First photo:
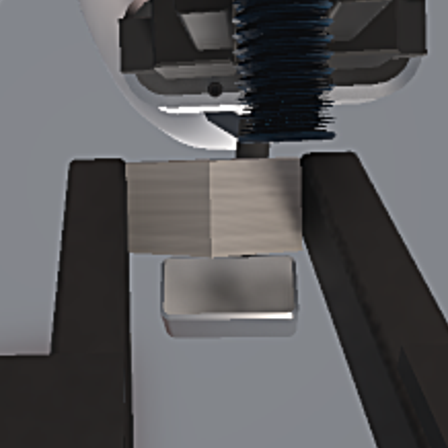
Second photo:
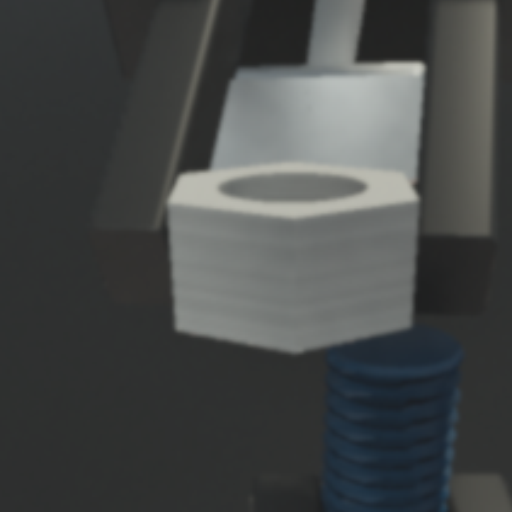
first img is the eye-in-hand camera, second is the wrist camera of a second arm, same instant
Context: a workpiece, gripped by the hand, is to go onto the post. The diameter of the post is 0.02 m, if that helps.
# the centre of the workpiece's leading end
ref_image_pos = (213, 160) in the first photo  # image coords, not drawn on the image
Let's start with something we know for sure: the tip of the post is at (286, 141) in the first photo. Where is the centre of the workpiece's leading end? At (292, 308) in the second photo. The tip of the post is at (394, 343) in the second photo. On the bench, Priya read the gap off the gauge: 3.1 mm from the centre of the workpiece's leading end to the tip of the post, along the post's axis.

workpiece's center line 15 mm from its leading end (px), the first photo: (215, 236)
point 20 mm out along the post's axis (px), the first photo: (289, 241)
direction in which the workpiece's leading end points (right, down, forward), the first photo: [-0.03, -1.00, -0.01]
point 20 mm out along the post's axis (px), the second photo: (404, 197)
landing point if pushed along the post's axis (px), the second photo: (292, 329)
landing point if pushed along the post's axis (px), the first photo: (212, 144)
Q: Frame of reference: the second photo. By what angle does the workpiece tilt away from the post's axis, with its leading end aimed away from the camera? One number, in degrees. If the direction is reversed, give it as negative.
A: -1
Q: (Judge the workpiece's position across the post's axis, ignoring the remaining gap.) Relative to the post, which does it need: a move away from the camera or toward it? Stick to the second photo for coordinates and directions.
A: toward
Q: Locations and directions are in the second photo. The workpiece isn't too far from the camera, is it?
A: Yes, it is.
